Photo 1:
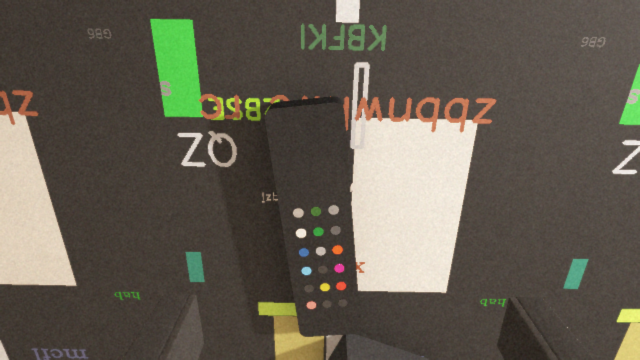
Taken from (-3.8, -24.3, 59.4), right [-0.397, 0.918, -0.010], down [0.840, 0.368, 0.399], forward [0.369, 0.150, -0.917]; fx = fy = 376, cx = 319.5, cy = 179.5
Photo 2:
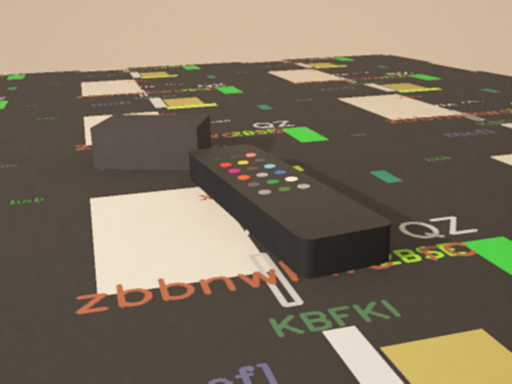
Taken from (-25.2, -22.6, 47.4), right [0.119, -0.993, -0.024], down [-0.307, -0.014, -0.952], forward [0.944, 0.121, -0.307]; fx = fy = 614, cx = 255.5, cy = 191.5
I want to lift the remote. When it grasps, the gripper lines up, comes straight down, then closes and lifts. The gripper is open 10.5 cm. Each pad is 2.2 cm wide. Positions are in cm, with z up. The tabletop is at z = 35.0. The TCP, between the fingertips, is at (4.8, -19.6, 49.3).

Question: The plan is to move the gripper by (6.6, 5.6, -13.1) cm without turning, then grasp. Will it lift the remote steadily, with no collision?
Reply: No.

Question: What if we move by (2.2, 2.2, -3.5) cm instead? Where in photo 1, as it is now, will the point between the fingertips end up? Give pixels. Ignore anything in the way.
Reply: (369, 312)

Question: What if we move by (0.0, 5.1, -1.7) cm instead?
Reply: (459, 328)

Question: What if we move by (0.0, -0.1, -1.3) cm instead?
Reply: (345, 293)

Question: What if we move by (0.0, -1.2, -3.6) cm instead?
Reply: (319, 249)

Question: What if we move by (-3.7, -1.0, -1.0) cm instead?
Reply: (368, 211)

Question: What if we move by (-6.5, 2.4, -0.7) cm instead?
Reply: (508, 181)

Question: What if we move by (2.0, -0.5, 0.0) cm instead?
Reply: (316, 355)

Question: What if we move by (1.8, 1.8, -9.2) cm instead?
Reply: (354, 236)
